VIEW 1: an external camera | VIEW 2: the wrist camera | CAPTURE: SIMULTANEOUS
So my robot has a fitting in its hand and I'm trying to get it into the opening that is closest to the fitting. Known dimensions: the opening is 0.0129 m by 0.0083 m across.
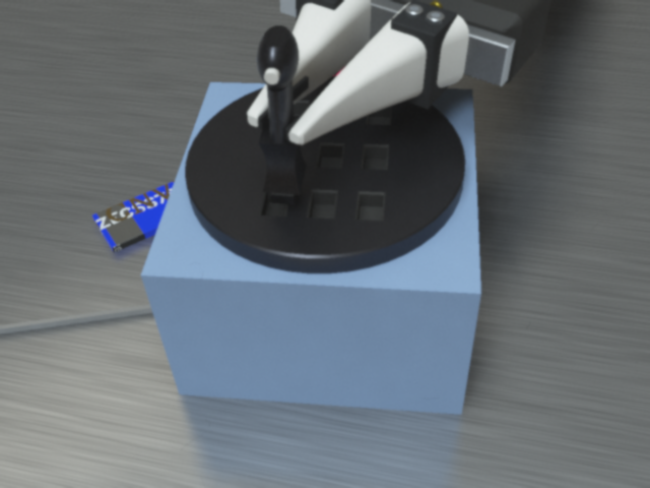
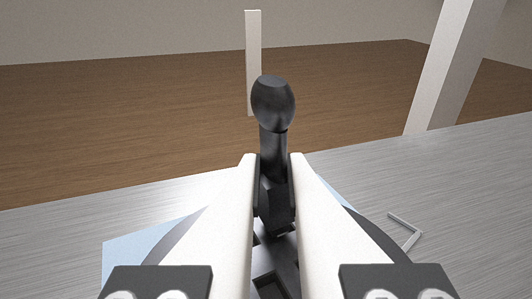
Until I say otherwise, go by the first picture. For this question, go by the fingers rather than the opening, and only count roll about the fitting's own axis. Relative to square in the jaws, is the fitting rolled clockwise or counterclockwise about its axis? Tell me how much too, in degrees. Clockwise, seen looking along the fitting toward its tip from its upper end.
counterclockwise, 25.5°

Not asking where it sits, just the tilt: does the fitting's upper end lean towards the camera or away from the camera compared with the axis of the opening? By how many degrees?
towards, 0.6°

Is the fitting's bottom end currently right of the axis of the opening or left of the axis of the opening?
right

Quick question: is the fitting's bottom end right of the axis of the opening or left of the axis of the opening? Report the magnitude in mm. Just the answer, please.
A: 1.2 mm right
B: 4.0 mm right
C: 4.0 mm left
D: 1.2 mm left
B

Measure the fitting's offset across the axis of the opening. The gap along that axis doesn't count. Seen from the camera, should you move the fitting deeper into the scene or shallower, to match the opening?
Shallower

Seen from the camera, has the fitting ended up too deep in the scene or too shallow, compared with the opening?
Too deep

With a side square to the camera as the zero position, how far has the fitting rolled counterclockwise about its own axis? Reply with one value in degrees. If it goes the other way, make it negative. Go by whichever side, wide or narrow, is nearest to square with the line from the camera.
-11.6

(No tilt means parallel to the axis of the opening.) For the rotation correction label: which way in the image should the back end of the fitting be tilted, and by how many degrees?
Left, 2.0°

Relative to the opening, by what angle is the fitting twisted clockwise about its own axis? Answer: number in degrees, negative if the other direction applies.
1.2

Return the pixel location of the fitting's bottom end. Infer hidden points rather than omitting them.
(285, 192)

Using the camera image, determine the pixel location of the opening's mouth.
(275, 201)

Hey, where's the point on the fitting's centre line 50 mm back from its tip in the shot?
(278, 69)

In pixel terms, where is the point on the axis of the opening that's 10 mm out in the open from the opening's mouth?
(272, 180)

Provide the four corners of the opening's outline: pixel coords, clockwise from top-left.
(266, 188), (289, 189), (284, 215), (260, 214)

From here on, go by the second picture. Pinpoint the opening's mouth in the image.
(279, 221)

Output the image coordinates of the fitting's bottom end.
(274, 223)

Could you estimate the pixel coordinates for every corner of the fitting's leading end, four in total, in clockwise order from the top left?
(260, 217), (275, 211), (289, 230), (272, 237)

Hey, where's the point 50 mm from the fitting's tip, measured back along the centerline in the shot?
(272, 114)

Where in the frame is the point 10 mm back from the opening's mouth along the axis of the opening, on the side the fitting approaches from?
(280, 204)

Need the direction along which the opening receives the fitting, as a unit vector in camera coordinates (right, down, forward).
[-0.01, 0.85, 0.53]

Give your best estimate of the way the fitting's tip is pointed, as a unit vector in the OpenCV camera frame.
[0.03, 0.84, 0.54]

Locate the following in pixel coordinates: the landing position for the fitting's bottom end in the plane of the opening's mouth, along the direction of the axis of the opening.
(274, 228)

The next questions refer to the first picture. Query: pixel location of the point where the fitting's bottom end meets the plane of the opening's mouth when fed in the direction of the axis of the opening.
(286, 197)

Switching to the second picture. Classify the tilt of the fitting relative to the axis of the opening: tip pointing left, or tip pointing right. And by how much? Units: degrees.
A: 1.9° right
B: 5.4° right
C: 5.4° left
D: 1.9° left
A
